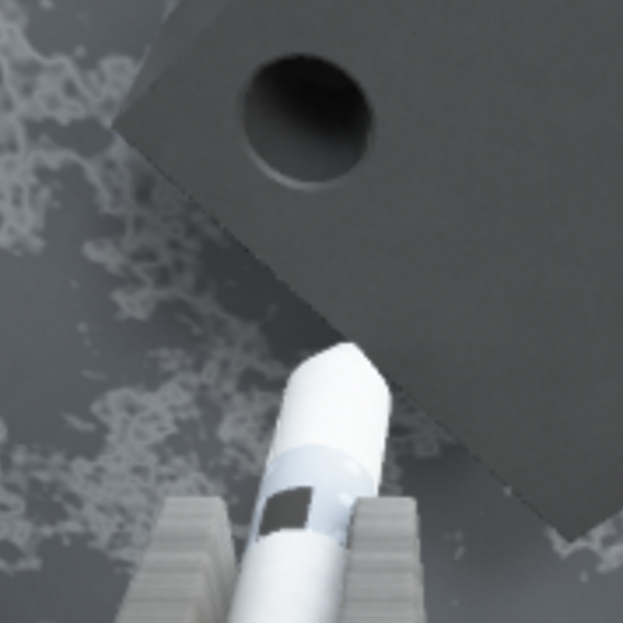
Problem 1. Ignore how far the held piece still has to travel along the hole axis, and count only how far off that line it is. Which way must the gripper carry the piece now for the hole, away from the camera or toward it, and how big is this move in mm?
Toward the camera, 24.2 mm.
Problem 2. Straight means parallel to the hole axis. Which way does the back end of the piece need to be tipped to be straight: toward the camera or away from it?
The back end needs to be tipped away from the camera.
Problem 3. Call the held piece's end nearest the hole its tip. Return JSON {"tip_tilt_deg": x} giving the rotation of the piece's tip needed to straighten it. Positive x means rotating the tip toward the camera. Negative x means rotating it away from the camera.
{"tip_tilt_deg": 2}
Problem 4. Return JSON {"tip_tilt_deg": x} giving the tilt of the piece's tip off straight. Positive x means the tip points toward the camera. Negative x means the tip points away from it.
{"tip_tilt_deg": -2}
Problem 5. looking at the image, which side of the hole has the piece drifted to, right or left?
right
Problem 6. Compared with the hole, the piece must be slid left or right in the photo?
Left
